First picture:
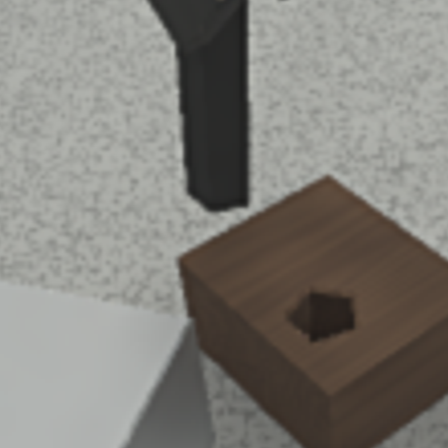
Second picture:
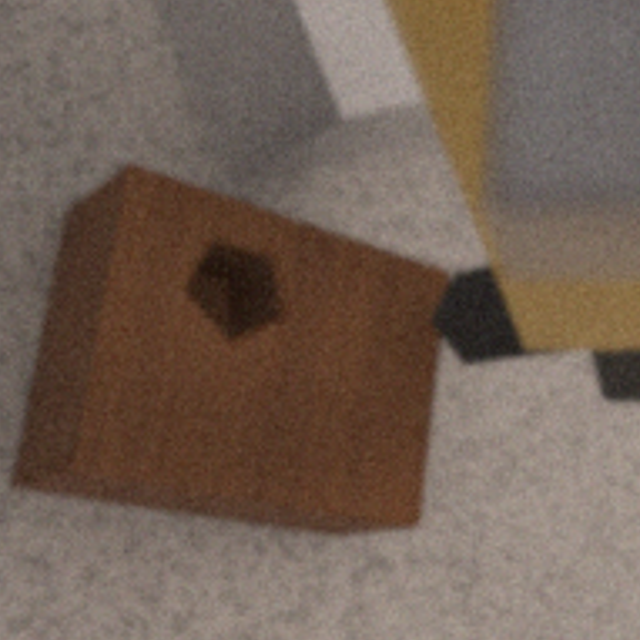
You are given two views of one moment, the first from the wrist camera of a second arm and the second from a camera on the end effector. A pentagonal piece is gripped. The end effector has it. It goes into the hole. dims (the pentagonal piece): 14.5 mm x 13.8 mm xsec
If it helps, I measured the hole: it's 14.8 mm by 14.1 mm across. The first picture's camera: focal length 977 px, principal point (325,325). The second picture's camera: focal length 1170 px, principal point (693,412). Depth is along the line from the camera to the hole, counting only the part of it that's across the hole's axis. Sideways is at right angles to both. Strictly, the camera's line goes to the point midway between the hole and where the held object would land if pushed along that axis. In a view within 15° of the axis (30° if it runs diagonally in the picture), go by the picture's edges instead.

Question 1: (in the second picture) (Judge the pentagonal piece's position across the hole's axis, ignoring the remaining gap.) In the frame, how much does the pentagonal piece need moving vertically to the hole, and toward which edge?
16.7 mm, toward the top edge
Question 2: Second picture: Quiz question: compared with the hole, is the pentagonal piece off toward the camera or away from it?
Away from it
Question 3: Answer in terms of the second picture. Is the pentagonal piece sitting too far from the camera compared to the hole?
Yes
